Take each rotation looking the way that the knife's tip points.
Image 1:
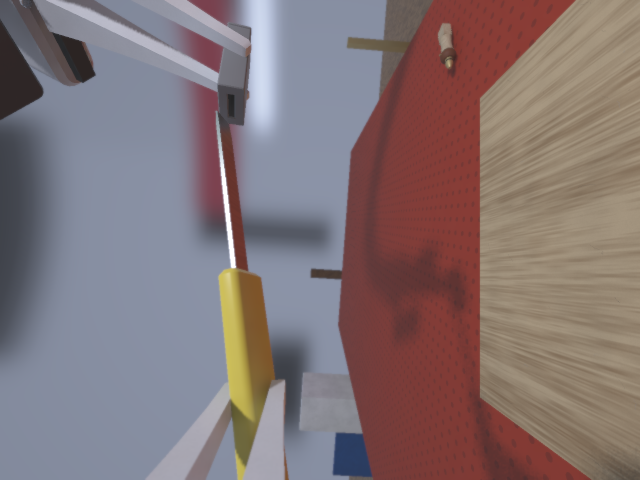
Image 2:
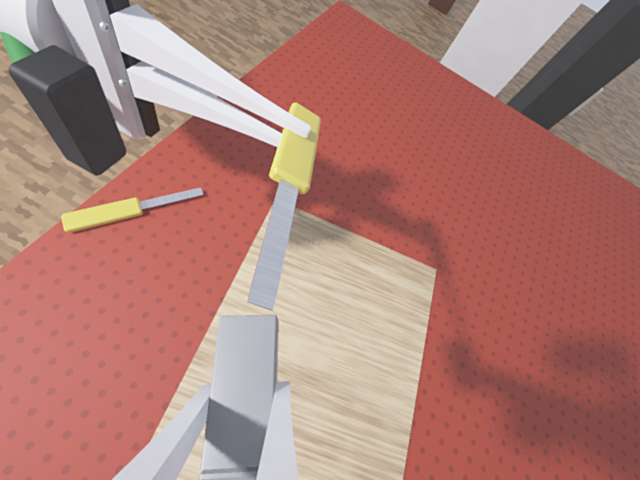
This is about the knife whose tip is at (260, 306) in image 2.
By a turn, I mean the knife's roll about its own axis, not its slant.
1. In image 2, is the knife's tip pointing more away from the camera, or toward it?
Toward

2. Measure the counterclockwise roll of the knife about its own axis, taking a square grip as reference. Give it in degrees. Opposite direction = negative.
+15
